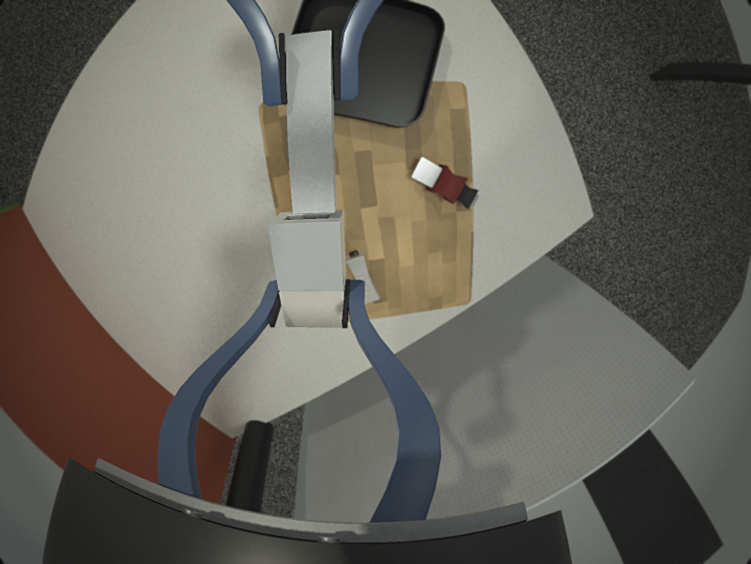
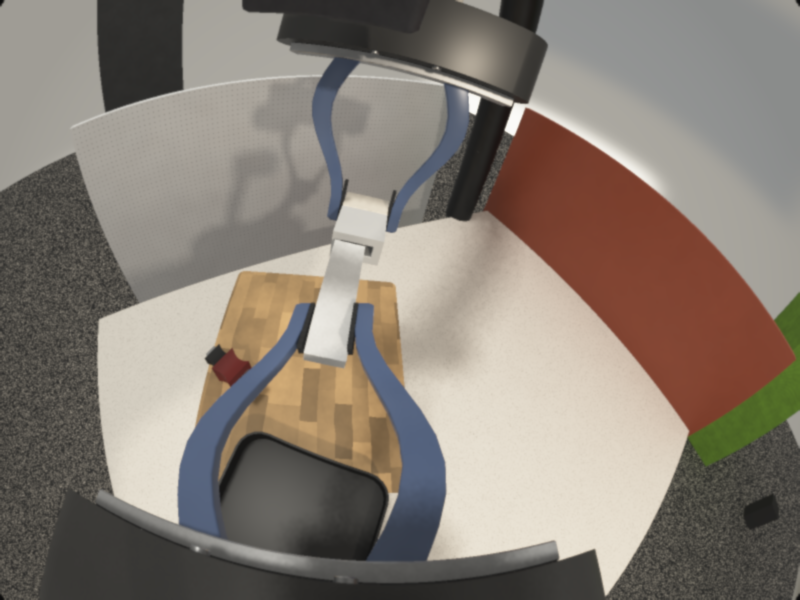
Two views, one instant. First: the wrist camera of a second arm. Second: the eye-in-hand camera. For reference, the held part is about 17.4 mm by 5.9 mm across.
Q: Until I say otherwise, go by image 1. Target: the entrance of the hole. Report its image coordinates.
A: (307, 216)

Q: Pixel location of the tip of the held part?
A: (315, 211)

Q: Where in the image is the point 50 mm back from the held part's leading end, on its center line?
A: (310, 90)

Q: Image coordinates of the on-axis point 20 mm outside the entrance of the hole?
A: (304, 170)

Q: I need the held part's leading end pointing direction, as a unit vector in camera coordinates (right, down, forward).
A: [0.00, 0.89, 0.45]

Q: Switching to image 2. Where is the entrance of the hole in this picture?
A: (356, 248)

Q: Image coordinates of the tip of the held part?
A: (349, 246)

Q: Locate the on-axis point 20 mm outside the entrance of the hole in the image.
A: (351, 270)

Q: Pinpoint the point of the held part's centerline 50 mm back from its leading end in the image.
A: (333, 314)

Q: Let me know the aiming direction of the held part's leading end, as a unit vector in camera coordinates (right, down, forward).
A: [0.03, -0.73, 0.68]

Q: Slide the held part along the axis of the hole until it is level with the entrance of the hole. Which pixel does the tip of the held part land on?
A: (349, 244)

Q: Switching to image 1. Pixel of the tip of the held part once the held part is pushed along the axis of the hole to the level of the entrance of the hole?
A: (315, 217)

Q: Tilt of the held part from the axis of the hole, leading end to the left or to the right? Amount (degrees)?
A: 0°

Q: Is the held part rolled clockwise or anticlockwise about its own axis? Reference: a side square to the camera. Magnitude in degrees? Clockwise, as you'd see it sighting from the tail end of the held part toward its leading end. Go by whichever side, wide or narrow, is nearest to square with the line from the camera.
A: clockwise, 13°

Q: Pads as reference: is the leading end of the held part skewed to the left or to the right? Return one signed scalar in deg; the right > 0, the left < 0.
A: -2

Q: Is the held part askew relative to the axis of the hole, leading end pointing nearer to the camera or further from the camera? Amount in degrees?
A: nearer, 2°

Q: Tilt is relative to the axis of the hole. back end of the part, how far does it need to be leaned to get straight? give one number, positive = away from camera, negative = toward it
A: -2°

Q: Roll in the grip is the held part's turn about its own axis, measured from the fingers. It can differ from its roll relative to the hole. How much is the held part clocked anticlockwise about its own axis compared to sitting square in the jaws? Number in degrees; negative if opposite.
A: -16

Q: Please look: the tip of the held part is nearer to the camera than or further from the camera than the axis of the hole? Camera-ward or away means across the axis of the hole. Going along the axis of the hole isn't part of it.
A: nearer

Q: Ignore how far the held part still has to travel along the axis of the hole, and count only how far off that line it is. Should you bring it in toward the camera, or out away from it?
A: Out away from it
